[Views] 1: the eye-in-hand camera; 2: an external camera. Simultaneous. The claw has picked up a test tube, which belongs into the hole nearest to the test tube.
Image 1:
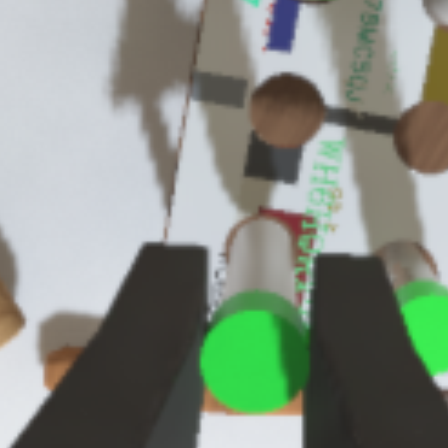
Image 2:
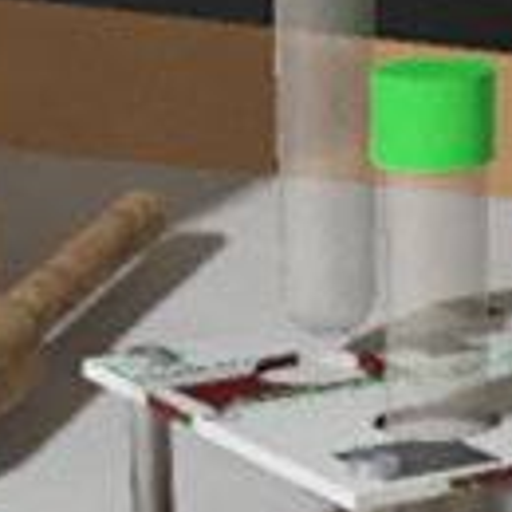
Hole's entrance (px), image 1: x=261, y=251
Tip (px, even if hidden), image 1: x=262, y=243
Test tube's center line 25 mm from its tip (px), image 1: x=260, y=275
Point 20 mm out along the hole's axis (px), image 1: x=259, y=276
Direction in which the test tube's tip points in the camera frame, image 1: [0.01, -0.29, 0.96]
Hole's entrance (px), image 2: x=313, y=367
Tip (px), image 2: x=330, y=335
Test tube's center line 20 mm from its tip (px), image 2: x=326, y=161
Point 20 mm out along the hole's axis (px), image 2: x=310, y=193
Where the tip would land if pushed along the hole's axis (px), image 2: x=330, y=364
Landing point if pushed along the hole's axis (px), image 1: x=262, y=239
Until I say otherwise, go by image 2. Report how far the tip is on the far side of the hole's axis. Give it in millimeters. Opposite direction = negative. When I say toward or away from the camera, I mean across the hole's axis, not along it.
1.2
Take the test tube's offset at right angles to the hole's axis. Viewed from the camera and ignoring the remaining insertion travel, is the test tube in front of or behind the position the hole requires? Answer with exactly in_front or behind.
behind
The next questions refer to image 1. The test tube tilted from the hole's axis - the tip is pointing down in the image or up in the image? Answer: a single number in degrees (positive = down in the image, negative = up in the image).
0
